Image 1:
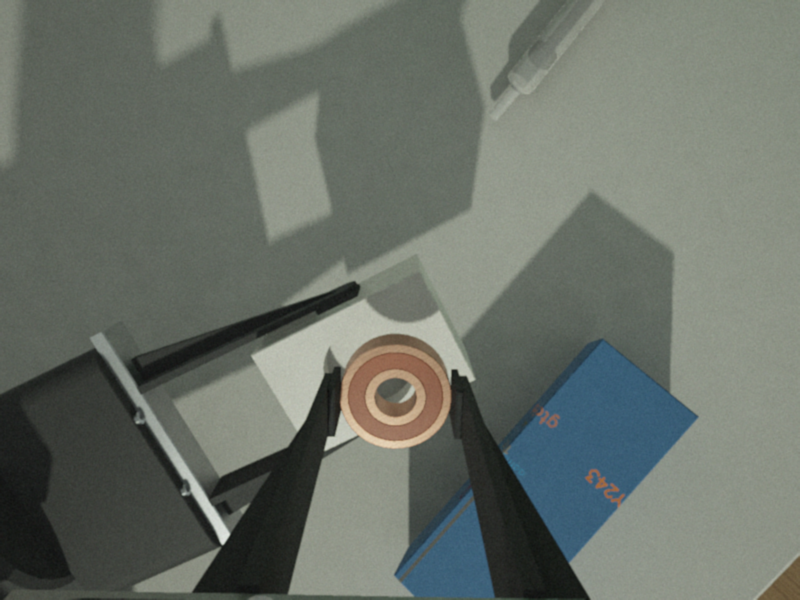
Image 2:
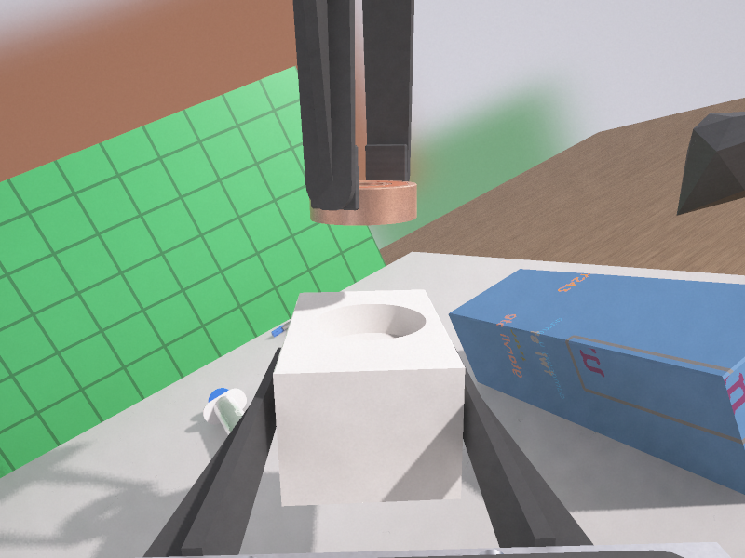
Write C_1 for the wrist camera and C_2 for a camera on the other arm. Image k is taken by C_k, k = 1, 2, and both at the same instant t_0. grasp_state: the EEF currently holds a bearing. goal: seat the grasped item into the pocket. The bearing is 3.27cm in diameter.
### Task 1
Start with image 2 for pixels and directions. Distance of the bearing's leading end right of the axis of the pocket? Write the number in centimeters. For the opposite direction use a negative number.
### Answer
-0.2

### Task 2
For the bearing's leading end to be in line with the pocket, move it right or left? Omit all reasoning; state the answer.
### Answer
right

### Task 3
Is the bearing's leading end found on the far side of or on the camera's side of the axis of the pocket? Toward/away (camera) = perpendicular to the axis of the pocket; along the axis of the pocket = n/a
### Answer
far side

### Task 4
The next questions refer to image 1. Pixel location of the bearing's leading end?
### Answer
(395, 384)

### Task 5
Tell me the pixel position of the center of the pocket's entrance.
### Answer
(369, 369)

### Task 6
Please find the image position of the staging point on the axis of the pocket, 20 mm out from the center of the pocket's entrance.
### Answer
(365, 391)

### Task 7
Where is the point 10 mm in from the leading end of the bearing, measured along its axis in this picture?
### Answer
(395, 397)

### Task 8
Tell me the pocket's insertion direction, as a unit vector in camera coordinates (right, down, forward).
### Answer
[0.00, -0.24, 0.97]

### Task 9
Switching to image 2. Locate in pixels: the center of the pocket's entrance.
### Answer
(370, 320)

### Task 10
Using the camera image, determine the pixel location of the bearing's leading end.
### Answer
(363, 217)

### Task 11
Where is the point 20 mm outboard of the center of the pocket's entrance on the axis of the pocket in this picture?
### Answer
(369, 255)

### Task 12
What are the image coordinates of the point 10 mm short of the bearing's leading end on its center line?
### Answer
(362, 184)

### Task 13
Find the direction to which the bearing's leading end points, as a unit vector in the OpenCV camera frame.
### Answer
[0.01, 0.97, 0.25]

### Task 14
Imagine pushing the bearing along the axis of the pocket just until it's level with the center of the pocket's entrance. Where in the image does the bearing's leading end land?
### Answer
(365, 308)

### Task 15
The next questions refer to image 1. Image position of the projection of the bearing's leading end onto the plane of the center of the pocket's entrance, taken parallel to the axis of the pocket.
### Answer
(396, 352)
